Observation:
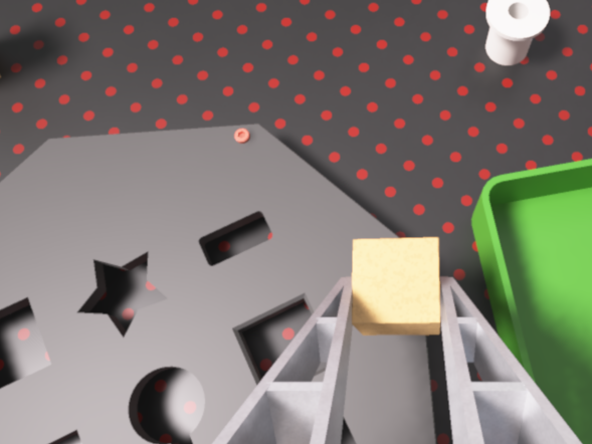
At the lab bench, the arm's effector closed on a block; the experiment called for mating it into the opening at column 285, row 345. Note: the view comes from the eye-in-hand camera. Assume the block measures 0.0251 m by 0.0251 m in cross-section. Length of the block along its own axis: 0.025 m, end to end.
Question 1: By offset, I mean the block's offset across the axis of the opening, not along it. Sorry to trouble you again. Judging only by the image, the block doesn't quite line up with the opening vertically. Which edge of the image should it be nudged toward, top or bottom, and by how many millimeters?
Bottom, 14 mm
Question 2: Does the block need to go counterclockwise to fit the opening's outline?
Yes
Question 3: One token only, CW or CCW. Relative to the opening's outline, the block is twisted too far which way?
CW
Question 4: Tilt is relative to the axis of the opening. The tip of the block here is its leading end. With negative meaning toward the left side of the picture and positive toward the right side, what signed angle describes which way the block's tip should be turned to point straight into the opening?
-4.1°
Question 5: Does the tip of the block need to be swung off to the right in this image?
No.
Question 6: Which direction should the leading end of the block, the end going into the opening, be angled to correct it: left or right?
left
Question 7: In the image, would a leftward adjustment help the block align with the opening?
Yes
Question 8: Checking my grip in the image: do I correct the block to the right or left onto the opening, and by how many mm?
Left, 43 mm
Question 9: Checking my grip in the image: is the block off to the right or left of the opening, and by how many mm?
Right, 43 mm
